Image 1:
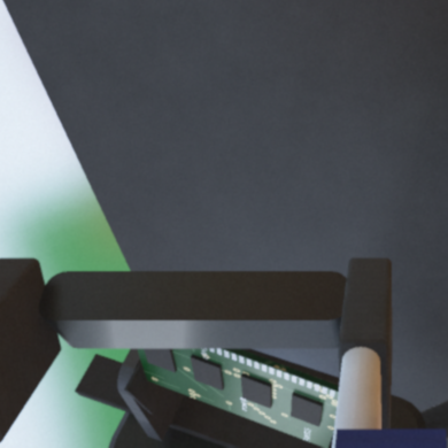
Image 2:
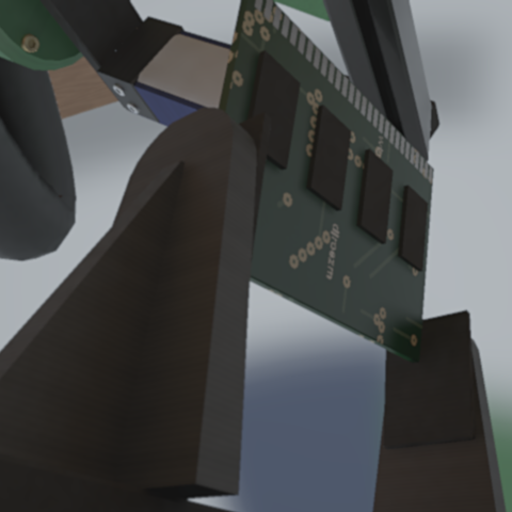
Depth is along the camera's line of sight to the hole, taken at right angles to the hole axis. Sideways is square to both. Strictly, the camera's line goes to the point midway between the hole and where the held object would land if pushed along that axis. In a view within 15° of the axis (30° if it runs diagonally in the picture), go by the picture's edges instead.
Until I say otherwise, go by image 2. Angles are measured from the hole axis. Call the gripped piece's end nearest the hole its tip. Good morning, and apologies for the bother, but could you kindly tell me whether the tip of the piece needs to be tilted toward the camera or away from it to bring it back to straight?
Away
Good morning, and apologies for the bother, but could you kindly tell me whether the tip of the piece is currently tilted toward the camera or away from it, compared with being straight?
Toward
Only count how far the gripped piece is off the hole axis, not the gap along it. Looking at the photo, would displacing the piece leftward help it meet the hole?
No
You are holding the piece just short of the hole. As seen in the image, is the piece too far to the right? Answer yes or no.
No
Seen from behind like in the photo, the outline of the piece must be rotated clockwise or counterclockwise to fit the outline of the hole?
clockwise
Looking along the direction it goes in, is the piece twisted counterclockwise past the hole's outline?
Yes.
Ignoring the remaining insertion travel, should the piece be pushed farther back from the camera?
Yes.
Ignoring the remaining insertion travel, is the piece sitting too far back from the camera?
No.
